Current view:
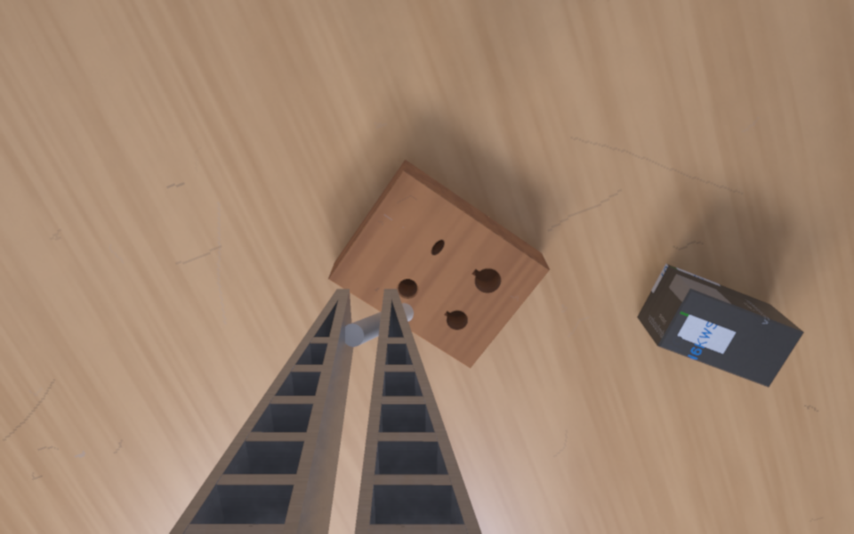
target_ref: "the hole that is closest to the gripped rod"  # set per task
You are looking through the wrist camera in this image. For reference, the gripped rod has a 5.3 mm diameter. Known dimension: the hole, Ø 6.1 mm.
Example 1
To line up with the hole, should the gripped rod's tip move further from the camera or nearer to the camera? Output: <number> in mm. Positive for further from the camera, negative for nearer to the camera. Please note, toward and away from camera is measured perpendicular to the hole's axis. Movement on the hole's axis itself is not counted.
1

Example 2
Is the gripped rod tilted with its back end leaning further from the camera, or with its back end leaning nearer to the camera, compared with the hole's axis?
Nearer

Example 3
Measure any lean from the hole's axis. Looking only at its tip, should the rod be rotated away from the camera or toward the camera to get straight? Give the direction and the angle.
Toward the camera, 14°
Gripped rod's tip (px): [404, 312]
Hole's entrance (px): [407, 288]
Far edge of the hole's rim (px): [407, 297]
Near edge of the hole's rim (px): [408, 279]
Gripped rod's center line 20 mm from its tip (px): [378, 324]
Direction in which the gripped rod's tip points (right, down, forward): [0.29, -0.08, 0.95]
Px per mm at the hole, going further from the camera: 3.0
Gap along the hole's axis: 22 mm
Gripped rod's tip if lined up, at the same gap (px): [405, 317]
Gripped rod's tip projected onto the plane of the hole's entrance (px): [406, 284]
